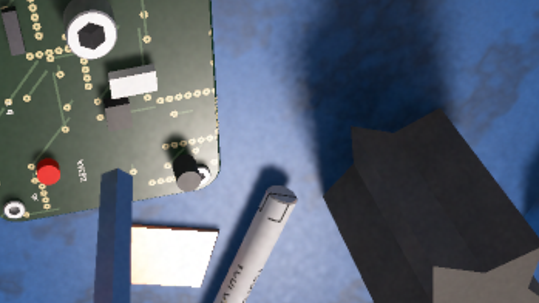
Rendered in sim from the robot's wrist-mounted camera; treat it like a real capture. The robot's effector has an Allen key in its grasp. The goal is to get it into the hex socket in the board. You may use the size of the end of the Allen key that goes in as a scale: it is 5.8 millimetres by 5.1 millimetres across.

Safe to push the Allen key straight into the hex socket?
Not yet. Swing the Allen key's rear end 8 degrees right, pivoting on its leading end. Roll it 11 degrees counterclockwise, as seen from its rear end. Move the Allen key 0.0037 m toward the camera. Then guide it straight in.
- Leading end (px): (116, 181)
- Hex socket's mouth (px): (91, 36)
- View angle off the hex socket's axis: 27 degrees
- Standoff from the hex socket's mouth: 0.0431 m
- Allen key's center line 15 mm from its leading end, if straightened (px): (127, 241)
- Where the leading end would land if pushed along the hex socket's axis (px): (93, 53)
